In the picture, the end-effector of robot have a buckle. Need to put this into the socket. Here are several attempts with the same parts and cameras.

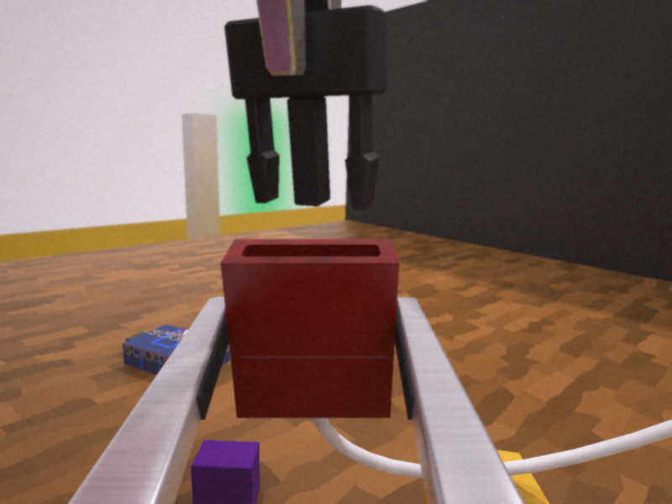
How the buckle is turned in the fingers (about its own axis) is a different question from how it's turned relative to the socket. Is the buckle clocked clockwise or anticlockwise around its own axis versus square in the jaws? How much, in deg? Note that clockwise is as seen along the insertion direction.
0 degrees

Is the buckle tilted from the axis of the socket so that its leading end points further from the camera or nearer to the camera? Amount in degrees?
2 degrees nearer
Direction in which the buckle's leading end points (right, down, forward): [0.04, 0.94, 0.34]

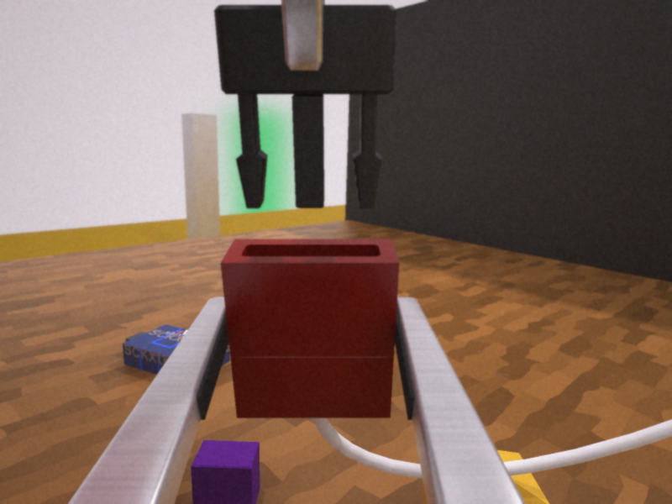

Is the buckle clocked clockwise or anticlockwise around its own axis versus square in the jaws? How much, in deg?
0 degrees

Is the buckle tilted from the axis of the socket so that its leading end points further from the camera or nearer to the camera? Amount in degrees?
0 degrees
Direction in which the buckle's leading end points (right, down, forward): [0.00, 0.93, 0.38]

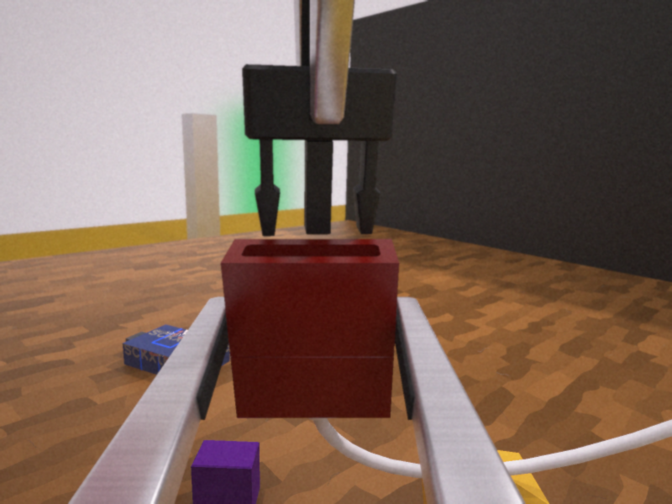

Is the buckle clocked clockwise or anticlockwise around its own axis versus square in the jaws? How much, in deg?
6 degrees clockwise

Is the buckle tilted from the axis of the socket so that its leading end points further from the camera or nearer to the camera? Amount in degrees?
1 degree further
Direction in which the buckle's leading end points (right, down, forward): [-0.03, 0.92, 0.39]
